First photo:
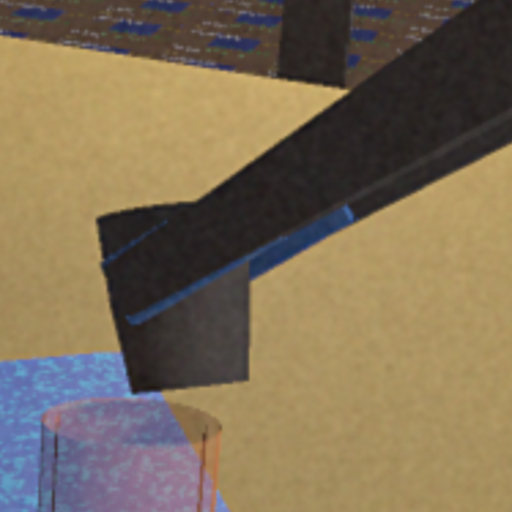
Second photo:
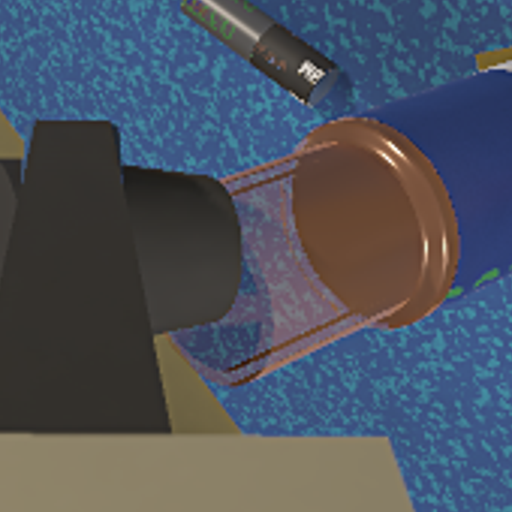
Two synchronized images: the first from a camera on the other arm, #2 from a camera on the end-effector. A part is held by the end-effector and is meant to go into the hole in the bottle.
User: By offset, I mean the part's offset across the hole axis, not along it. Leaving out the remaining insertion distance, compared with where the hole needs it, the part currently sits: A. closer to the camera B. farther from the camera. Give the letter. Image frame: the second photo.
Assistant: A

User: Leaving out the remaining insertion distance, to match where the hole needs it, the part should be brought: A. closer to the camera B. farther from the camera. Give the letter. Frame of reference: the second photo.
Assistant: B

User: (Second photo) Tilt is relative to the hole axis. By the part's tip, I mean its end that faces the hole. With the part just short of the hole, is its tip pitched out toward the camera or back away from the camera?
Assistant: Out toward the camera

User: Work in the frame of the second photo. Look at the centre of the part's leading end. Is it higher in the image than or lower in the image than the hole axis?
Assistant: higher

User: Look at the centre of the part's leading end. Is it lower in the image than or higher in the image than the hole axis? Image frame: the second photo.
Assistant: higher

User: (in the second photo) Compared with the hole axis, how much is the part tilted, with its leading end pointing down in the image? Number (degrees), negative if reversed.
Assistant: 17

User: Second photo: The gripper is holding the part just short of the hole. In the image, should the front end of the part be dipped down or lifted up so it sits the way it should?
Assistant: up

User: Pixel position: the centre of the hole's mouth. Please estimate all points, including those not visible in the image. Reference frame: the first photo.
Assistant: [132, 421]

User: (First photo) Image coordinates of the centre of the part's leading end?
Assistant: [190, 387]

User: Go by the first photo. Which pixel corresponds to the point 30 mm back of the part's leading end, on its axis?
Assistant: [174, 248]

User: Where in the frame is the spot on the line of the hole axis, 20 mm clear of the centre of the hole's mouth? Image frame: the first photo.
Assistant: [138, 327]

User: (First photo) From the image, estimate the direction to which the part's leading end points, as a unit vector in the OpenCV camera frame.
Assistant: [0.11, 0.99, -0.03]

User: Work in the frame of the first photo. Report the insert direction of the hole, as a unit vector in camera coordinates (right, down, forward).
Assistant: [-0.08, 0.97, 0.21]

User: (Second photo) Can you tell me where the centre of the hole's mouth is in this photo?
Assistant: [202, 291]

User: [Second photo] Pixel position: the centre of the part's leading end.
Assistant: [206, 248]

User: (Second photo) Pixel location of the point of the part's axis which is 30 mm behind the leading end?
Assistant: [40, 256]

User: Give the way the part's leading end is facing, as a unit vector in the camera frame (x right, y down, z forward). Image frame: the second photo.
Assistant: [0.92, -0.05, 0.38]

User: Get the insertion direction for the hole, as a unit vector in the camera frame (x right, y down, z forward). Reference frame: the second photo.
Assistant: [0.80, -0.30, 0.52]

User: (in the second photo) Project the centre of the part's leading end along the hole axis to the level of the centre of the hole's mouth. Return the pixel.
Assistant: [229, 239]

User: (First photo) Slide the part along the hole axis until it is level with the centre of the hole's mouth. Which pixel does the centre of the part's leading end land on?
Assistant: [188, 412]

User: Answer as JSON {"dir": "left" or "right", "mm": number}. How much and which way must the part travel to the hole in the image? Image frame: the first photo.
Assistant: {"dir": "left", "mm": 12}
